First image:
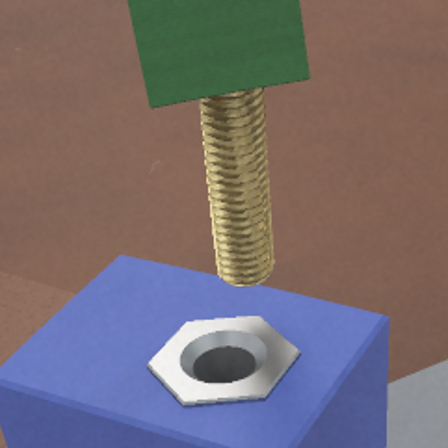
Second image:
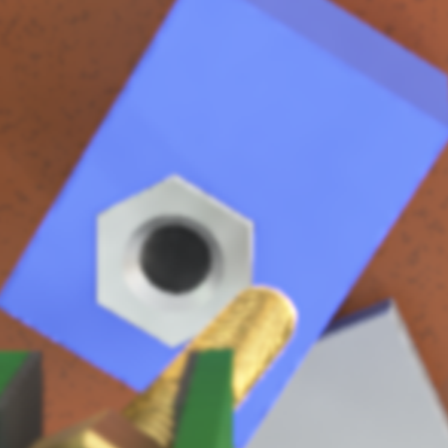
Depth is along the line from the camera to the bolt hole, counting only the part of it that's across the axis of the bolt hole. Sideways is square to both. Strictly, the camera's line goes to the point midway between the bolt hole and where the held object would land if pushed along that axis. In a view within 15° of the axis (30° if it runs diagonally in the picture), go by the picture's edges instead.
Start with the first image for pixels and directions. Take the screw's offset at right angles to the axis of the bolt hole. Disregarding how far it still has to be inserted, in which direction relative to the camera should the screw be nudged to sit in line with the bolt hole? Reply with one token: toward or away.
toward
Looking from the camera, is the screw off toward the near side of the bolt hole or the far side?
Far side
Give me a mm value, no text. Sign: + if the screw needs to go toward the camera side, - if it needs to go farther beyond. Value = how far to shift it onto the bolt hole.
13.9
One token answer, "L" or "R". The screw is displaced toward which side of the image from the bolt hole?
R
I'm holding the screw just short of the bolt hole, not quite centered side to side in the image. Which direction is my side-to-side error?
Rightward.
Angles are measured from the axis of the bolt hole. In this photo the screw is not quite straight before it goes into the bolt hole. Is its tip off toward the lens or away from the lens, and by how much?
Away from the lens, 10.3°
